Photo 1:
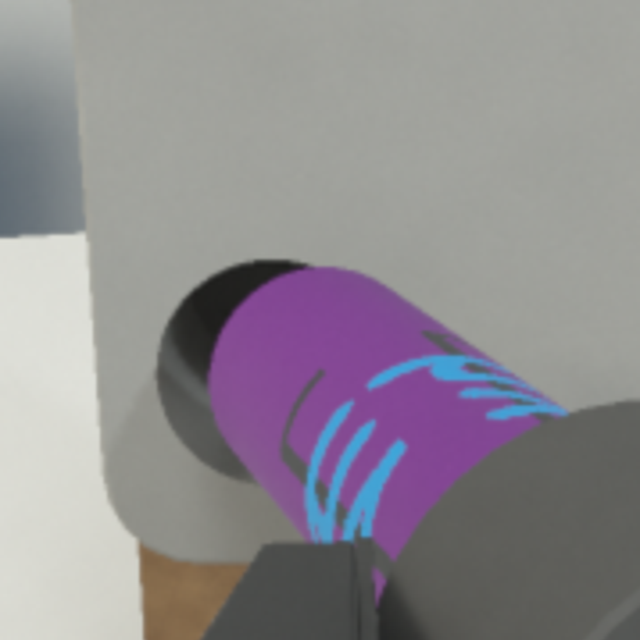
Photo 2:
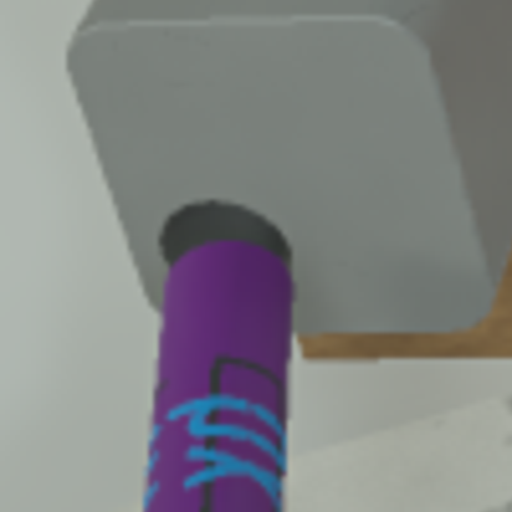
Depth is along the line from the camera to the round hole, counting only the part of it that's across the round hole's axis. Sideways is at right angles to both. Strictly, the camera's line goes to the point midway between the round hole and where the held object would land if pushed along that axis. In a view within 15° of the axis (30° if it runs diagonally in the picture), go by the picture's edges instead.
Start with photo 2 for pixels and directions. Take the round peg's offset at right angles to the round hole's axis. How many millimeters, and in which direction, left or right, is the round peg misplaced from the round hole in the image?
2.6 mm, right

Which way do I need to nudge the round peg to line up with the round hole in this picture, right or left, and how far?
Left, 2.6 mm

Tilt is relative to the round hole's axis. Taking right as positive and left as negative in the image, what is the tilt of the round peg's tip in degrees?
-12°

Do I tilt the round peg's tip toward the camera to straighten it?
Yes.

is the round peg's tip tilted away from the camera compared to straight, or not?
yes

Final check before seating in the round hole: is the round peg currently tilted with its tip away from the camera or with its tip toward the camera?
It is tilted with its tip 8° away from the camera.

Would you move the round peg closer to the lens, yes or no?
No

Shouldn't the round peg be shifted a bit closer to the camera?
No

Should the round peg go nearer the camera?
No
